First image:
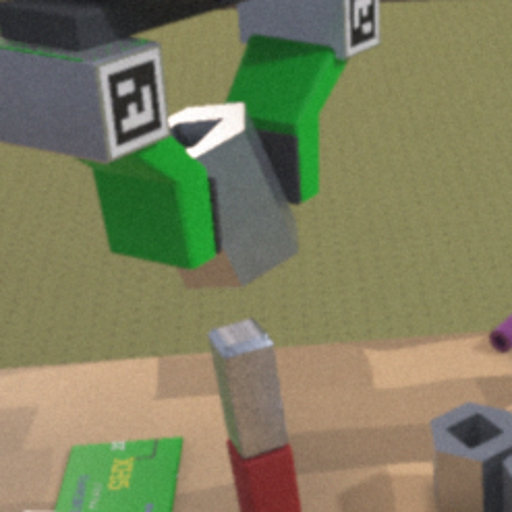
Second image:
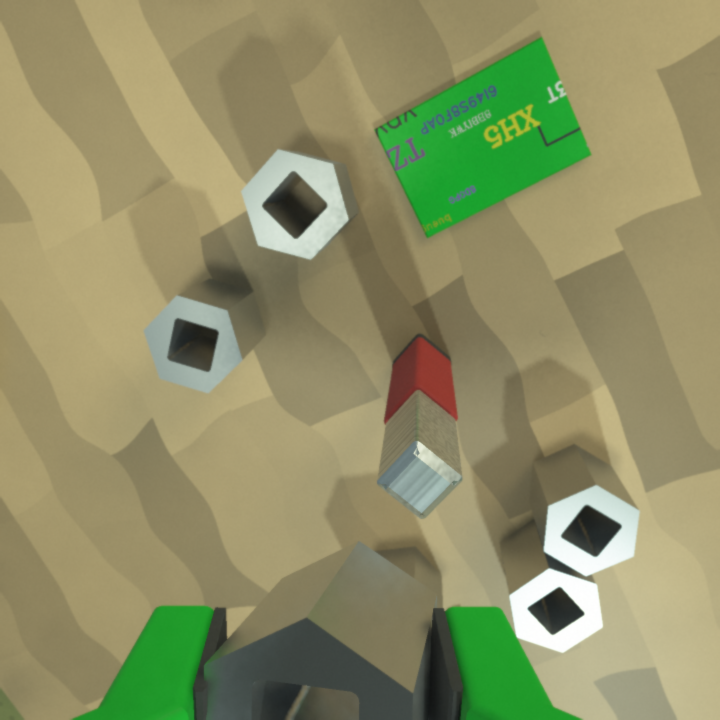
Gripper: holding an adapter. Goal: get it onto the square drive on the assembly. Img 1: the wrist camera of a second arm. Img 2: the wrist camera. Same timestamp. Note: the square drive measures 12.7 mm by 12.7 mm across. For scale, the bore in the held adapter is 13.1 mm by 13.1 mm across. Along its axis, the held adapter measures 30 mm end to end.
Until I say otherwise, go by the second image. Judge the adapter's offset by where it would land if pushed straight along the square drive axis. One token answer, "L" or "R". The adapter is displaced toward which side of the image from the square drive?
L
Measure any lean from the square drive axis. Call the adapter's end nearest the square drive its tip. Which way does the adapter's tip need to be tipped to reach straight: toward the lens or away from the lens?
Toward the lens, by 13°.
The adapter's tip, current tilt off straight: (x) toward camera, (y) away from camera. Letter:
y
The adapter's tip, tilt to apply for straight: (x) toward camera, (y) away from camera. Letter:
x
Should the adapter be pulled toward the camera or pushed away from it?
pulled
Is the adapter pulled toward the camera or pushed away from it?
pushed
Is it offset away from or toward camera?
Away
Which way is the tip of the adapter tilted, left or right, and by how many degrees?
Right, 7 degrees
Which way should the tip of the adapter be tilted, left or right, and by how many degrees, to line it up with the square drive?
Left, 7 degrees
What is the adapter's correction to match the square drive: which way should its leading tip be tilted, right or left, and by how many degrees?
Left, 7 degrees
